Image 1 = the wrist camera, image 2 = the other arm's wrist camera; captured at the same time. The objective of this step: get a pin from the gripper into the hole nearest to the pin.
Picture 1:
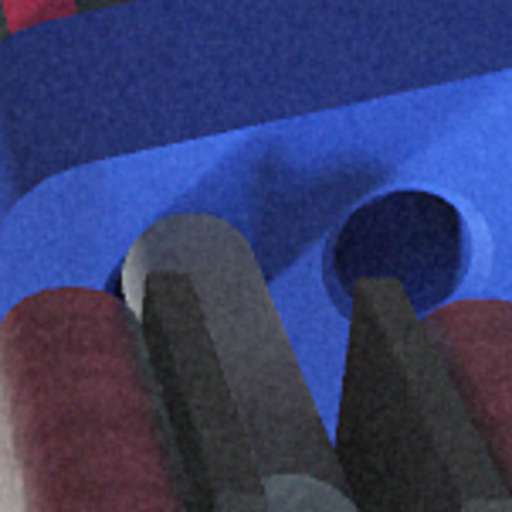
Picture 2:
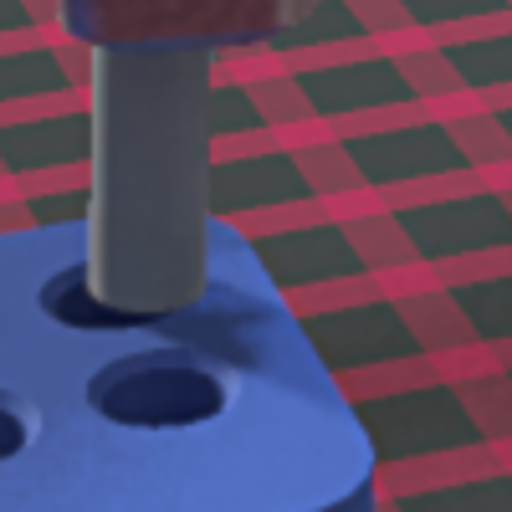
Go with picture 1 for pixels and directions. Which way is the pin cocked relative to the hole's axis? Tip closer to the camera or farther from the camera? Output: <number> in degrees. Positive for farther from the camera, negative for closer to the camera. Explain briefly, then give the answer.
If it were straight, the pin would be seen about 29° from end-on
It's seen about 24° from end-on
Its back end leans 29 - 24 = 5° closer to the camera, so its tip points farther from the camera
=> +5
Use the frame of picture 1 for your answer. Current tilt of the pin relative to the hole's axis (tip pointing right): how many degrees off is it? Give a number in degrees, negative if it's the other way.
0
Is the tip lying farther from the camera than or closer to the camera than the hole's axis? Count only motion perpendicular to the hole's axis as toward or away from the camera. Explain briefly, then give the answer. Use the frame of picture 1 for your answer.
Picture 1: tip at (189, 276), hole at (184, 309)
Picture 2: tip at (148, 285), hole at (112, 293)
Let g be the gap along the axis, d the offset away from picture 1's camera, and s the offset to the right in picture 1
s ≈ 0.9 mm
In picture 1 it looks -1.6 mm out along the axis: 0.5 g + 0.87 d - 0.01 s = -1.6
In picture 2 it looks 0.3 mm out along the axis: 0.87 g - 0.15 d - 0.46 s = 0.3
Solving: g = 0.5 mm, d = -2.1 mm
=> Closer
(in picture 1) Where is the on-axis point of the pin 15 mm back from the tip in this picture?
(231, 399)
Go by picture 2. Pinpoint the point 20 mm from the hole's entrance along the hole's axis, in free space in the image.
(91, 15)
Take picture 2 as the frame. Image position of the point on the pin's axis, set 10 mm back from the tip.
(150, 145)
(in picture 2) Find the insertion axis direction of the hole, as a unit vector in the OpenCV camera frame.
[0.05, 0.90, 0.43]
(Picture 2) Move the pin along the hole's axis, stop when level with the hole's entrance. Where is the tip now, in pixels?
(148, 291)
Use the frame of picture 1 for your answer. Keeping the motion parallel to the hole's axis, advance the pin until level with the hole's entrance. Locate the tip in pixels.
(188, 272)
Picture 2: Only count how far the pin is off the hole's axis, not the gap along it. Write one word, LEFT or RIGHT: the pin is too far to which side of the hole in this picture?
RIGHT
